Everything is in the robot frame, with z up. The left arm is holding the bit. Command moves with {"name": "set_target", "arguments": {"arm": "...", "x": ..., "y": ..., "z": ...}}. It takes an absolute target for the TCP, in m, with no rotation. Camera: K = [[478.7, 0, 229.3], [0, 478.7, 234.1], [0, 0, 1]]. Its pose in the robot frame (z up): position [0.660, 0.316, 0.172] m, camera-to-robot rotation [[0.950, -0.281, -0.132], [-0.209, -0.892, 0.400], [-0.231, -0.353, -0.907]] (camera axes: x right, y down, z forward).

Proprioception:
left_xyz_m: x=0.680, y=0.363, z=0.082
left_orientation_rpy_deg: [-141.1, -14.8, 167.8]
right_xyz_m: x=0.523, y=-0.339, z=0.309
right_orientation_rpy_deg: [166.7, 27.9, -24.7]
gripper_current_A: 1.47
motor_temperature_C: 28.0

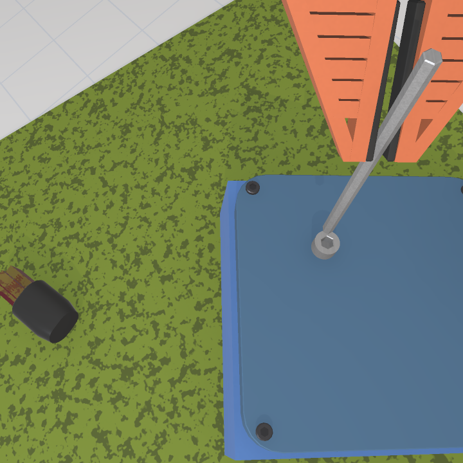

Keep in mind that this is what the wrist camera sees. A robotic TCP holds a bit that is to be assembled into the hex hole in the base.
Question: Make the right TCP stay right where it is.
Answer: {"name": "set_target", "arguments": {"arm": "right", "x": 0.523, "y": -0.339, "z": 0.309}}
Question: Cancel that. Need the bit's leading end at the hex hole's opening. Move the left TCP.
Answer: {"name": "set_target", "arguments": {"arm": "left", "x": 0.679, "y": 0.362, "z": 0.075}}
